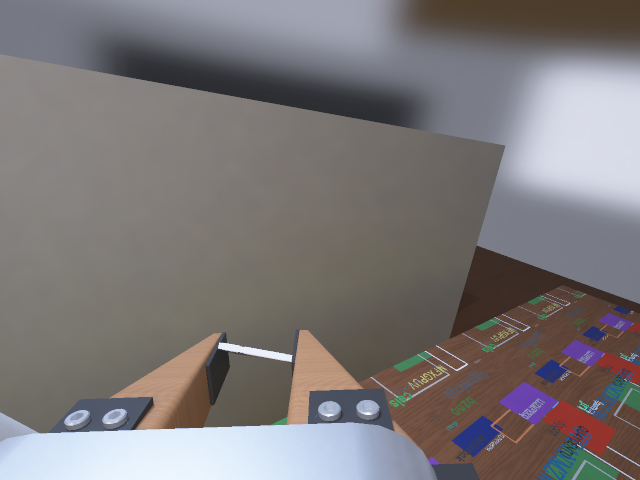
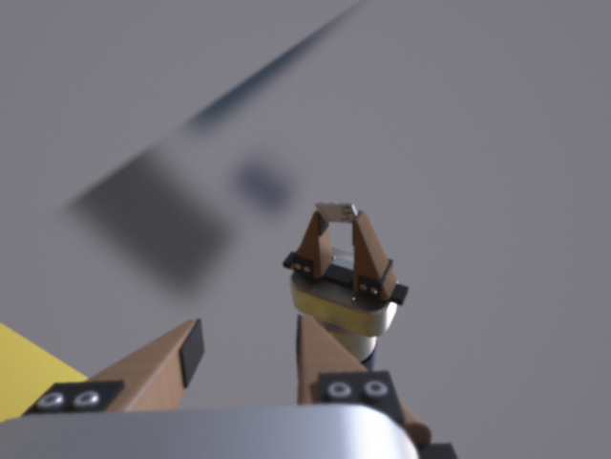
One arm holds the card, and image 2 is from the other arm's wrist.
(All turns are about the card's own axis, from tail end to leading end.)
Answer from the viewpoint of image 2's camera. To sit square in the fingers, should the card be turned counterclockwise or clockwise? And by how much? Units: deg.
clockwise, 11.8°

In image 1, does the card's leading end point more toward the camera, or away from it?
away
